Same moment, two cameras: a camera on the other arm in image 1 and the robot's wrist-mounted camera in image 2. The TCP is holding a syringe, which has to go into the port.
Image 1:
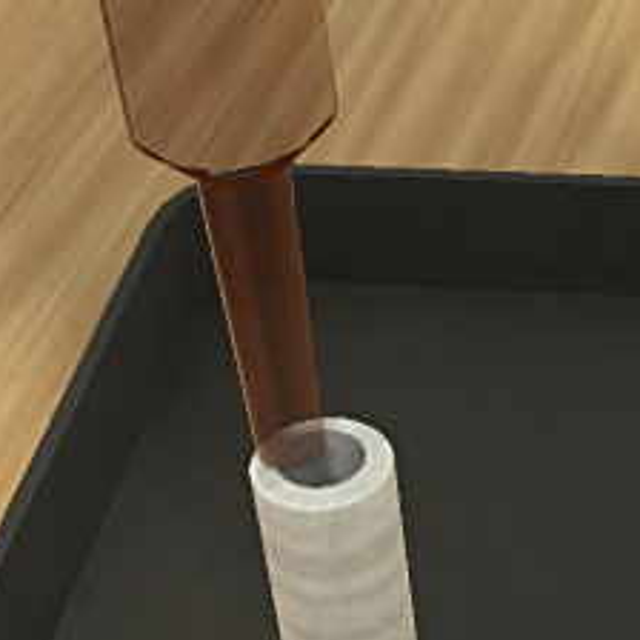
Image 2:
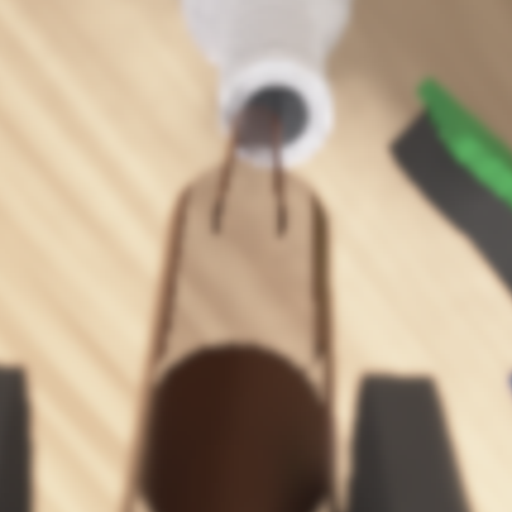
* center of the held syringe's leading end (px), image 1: (292, 450)
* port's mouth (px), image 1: (320, 458)
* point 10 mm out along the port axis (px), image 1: (299, 323)
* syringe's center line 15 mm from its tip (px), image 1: (254, 234)
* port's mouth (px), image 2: (275, 116)
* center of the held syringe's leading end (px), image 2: (255, 129)
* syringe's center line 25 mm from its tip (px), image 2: (247, 252)
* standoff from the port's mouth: 0.2 mm
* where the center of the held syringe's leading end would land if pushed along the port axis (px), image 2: (255, 128)
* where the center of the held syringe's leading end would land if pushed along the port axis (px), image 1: (292, 453)

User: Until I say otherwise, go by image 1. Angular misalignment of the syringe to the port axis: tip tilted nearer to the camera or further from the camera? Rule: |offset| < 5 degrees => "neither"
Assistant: neither

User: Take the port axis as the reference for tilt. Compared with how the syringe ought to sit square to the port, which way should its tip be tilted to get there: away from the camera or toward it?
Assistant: Away from the camera

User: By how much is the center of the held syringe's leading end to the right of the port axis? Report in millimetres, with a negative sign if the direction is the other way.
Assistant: -1.7

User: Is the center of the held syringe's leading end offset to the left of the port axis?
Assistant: yes

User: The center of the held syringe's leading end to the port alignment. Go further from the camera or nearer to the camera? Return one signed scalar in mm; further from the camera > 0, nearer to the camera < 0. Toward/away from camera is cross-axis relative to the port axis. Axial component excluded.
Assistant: -0.9

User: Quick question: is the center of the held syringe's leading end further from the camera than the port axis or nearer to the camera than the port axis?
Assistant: further

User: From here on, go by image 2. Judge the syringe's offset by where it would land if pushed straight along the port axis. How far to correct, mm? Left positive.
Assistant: -1.7 mm

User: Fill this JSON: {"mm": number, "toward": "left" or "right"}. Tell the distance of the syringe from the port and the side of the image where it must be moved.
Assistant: {"mm": 1.7, "toward": "right"}
